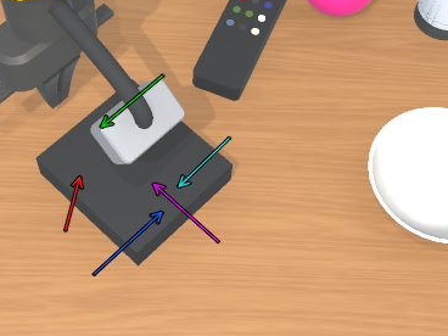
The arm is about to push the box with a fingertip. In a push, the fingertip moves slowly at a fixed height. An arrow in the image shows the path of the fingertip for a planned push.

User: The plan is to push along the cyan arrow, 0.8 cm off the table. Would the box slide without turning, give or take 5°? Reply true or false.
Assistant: false
